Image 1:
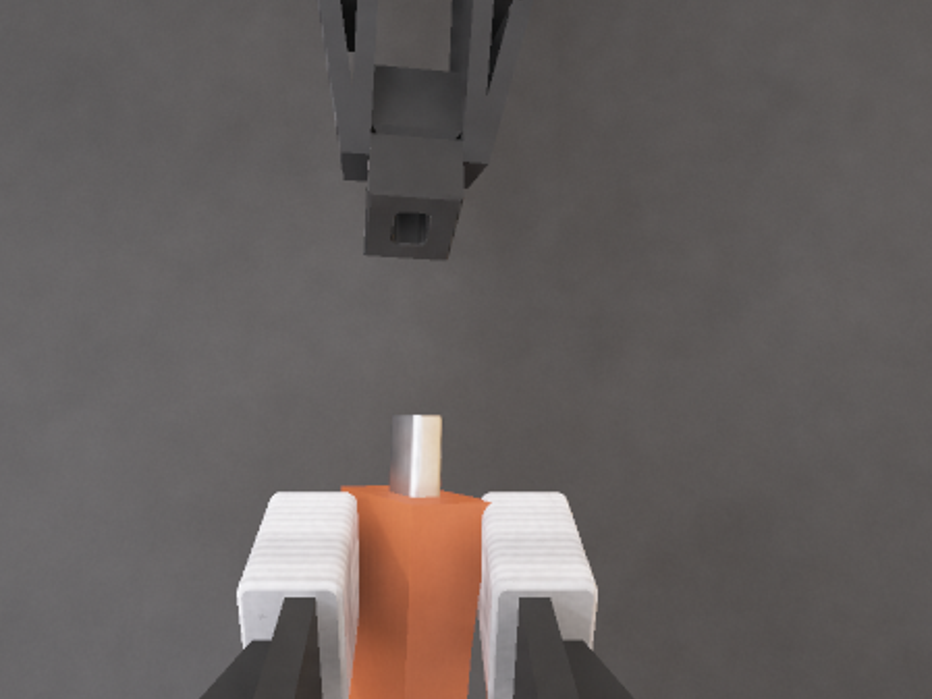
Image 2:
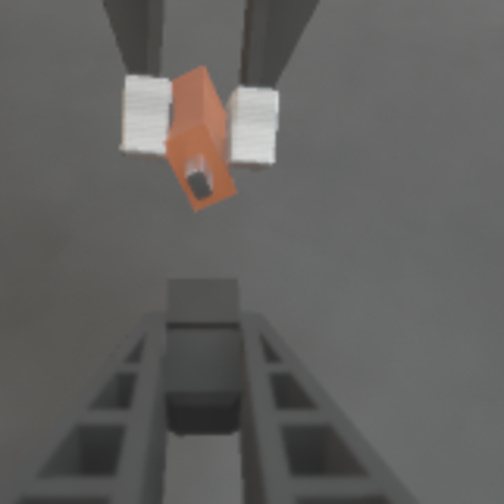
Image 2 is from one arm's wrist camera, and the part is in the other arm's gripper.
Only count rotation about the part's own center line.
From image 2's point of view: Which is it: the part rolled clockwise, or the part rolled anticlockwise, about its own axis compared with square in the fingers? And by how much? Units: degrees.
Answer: anticlockwise, 31 degrees
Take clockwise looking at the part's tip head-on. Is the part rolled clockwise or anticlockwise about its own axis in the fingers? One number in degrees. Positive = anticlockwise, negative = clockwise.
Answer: 31
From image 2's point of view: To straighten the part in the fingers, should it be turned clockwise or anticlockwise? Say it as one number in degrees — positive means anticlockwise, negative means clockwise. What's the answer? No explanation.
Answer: -31
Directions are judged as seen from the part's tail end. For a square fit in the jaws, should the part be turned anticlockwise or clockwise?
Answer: anticlockwise
